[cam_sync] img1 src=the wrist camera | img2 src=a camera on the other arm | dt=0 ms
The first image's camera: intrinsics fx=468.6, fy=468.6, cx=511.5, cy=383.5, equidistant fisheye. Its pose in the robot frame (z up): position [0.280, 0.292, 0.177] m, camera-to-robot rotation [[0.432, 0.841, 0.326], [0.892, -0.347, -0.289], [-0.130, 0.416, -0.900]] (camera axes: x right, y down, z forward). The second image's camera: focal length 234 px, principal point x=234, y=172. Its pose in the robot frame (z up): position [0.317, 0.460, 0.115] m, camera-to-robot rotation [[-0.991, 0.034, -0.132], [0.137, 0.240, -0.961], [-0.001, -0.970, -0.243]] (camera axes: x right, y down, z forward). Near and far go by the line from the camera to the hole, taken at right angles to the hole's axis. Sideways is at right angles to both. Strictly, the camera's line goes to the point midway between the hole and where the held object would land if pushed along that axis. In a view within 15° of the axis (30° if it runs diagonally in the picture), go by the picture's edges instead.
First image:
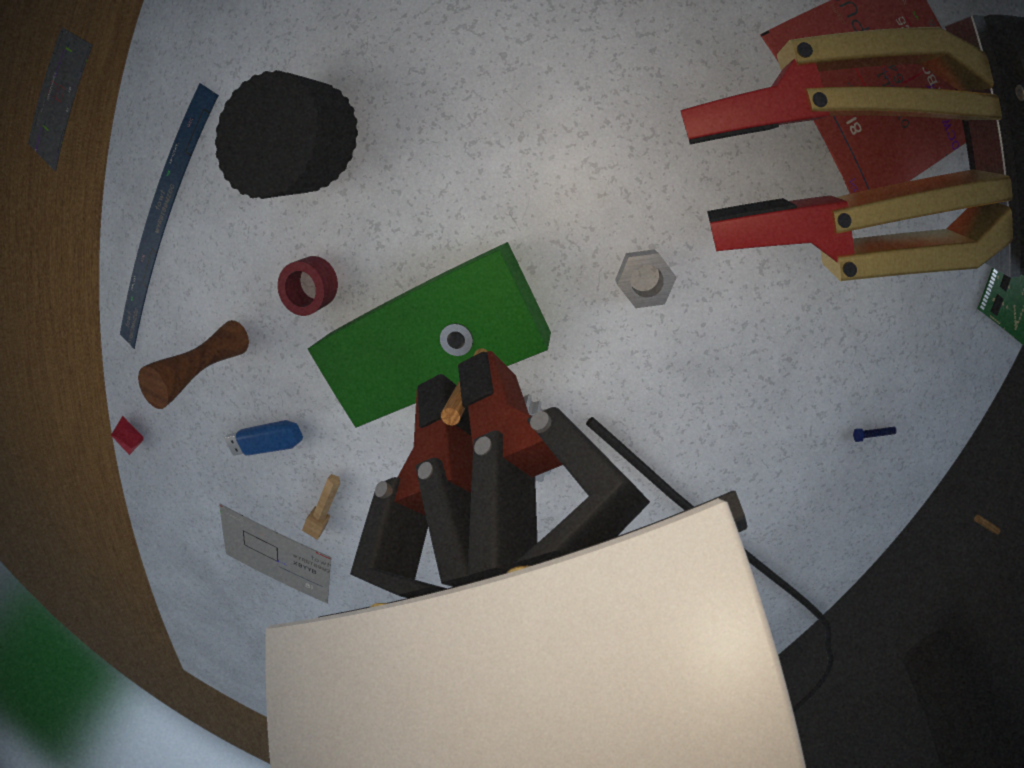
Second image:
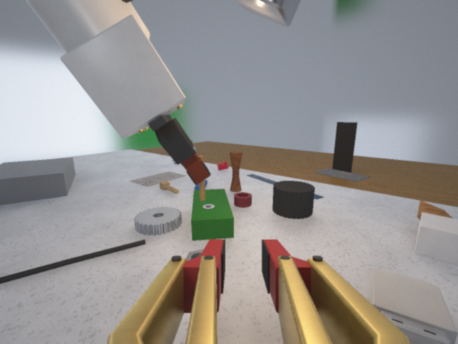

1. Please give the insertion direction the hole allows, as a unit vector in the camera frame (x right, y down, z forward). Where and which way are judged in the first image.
[0.13, -0.42, 0.90]

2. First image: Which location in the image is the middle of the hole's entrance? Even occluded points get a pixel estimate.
x=455, y=340

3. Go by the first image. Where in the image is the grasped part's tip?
x=482, y=355

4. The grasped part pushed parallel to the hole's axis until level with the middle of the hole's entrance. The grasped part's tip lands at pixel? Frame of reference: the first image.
x=488, y=343

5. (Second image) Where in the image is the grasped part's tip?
x=202, y=199

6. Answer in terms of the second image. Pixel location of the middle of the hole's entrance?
x=208, y=206

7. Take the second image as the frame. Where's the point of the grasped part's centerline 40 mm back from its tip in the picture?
x=201, y=159

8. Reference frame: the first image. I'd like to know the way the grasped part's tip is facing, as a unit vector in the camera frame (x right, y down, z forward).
[0.13, -0.42, 0.90]

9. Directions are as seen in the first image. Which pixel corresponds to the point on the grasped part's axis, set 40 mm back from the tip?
x=453, y=410

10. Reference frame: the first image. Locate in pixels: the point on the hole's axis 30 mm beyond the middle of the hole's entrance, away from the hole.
x=432, y=372

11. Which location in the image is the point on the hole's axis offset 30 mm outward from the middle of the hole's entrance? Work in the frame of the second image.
x=207, y=178

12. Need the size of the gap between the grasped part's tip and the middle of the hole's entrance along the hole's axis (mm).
11.4 mm

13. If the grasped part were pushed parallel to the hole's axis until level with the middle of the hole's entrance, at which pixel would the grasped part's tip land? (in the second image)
x=202, y=210
